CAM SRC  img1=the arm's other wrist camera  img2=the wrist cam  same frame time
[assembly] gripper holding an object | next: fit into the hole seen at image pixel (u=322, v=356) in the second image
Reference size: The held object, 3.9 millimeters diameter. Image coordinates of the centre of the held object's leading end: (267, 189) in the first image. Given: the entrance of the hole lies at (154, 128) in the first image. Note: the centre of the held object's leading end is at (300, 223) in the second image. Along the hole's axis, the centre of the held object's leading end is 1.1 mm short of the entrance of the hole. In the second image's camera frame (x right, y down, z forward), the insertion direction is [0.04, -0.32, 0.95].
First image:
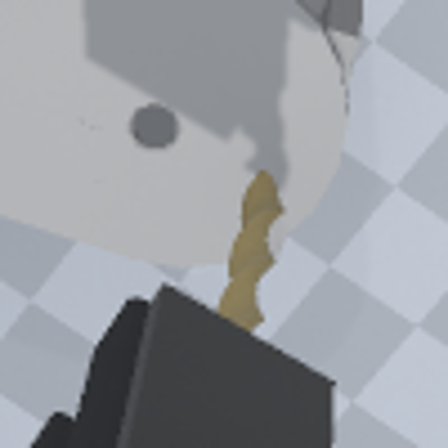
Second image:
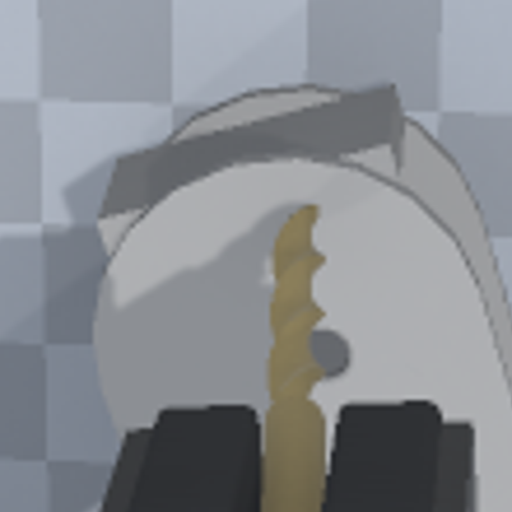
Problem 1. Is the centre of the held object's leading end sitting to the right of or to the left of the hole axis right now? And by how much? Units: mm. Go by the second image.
Left, 3.1 mm
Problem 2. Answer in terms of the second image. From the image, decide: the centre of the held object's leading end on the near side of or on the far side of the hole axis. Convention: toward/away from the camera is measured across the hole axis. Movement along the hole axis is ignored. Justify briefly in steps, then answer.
The second image: leading end at (300, 223), hole at (322, 356)
The first image: leading end at (267, 189), hole at (154, 128)
Let g be the gap along the axis, d the offset away from the second image's camera, and s the offset to the right in the second image
s ≈ -3.1 mm
In the second image it looks -9.6 mm out along the axis: 0.42 g + 0.91 d + 0.02 s = -9.6
In the first image it looks 2.4 mm out along the axis: 0.39 g - 0.42 d + 0.82 s = 2.4
Solving: g = 0.9 mm, d = -10.9 mm
Answer: Near side
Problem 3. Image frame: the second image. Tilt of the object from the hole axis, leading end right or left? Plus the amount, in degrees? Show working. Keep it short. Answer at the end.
Leading end at (300, 223)
30 mm back along its center line: (295, 395)
If it were straight, that would be at (272, 395)
The difference has a component of 23.1 px right
At about 15.47 px/mm, that's 23.1 / 15.47 = 1.5 mm
Its rear end leans asin(1.5 / 30) = 3° that way, so its leading end points left
Answer: Left, 3°
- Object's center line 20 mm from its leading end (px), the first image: (244, 296)
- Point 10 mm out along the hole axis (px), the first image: (141, 172)
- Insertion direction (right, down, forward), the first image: [0.08, -0.35, 0.93]
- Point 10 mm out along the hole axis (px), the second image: (315, 413)
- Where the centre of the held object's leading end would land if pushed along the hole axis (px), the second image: (301, 218)
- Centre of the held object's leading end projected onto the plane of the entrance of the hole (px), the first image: (268, 184)
